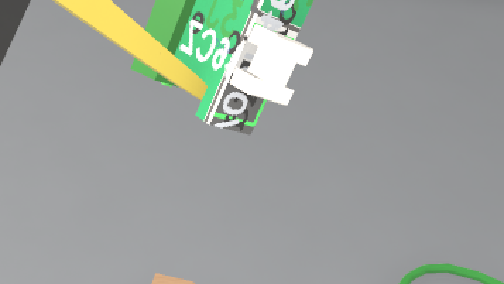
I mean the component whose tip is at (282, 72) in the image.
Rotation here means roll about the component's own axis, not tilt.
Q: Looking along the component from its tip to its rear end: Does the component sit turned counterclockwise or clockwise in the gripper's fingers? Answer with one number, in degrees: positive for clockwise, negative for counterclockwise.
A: -18

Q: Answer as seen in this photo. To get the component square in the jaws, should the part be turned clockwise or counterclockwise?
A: Clockwise

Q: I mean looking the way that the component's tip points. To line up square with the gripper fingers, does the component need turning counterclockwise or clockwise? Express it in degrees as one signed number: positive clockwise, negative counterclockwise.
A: -18

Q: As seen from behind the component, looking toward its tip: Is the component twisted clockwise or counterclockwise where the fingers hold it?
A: Clockwise
